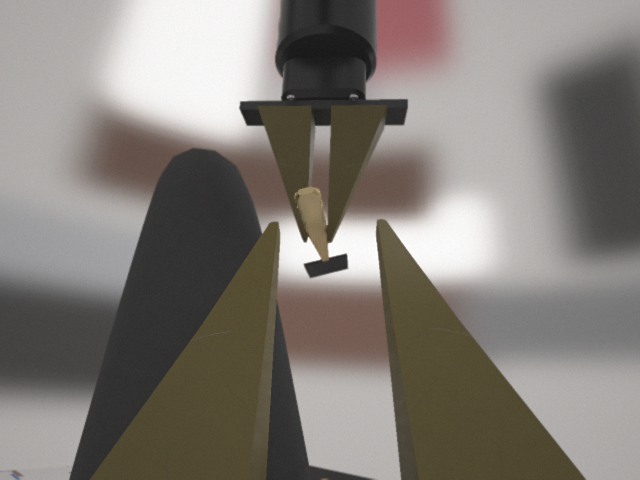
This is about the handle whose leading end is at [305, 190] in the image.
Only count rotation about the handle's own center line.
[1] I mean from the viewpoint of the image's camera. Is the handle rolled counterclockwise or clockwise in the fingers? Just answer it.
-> counterclockwise
